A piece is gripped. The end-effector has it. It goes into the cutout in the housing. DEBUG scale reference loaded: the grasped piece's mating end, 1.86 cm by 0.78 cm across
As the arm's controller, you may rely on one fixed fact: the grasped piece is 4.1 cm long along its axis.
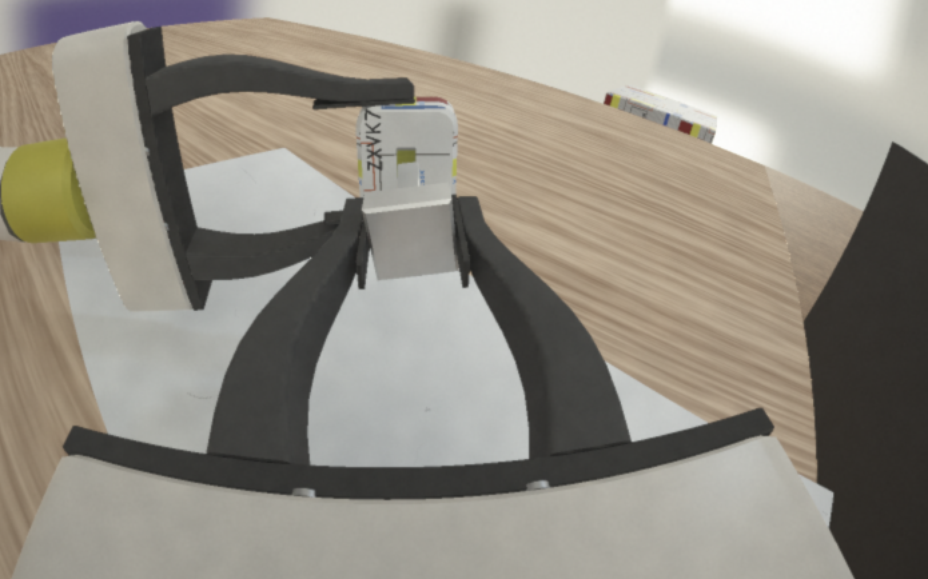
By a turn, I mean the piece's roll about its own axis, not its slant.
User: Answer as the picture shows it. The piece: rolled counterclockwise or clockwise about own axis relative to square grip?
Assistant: Counterclockwise
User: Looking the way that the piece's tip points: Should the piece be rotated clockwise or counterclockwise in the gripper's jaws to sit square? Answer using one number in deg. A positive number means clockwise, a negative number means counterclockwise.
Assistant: 6.8
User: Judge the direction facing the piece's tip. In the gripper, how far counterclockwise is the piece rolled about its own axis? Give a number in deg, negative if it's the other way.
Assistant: -6.8
